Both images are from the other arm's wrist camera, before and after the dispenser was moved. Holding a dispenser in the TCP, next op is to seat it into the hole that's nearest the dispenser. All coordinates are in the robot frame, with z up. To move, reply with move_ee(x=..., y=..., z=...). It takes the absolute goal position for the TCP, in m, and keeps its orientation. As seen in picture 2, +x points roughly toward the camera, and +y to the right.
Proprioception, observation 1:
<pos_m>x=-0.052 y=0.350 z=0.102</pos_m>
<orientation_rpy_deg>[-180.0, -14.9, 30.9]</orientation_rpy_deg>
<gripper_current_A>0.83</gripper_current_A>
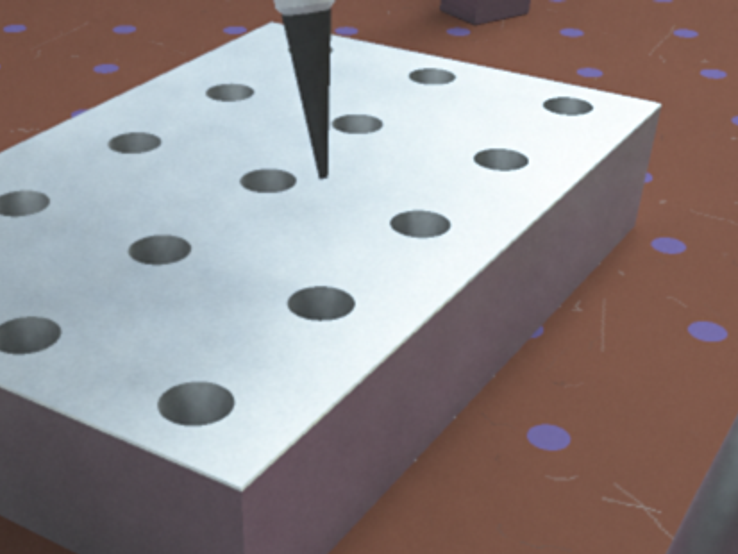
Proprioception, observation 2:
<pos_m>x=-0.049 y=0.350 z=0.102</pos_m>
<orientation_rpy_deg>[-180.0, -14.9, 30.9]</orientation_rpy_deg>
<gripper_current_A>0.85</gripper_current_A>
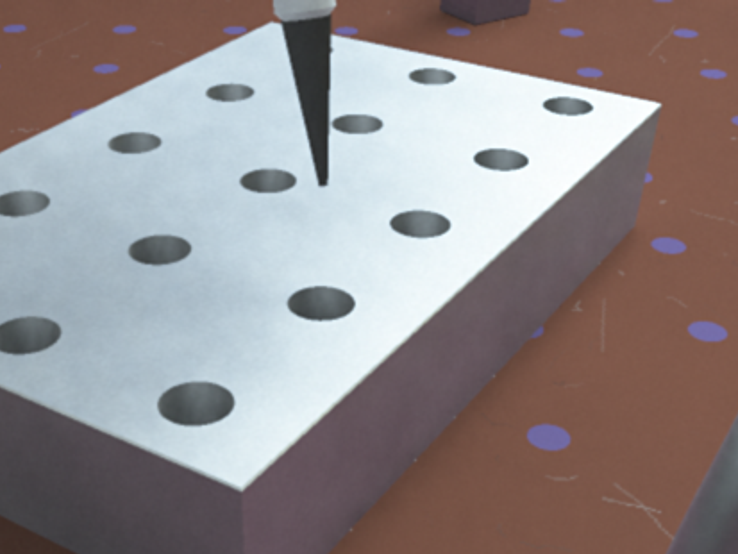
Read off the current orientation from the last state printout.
[-180.0, -14.9, 30.9]
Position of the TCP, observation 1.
x=-0.052 y=0.350 z=0.102
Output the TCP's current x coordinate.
-0.049
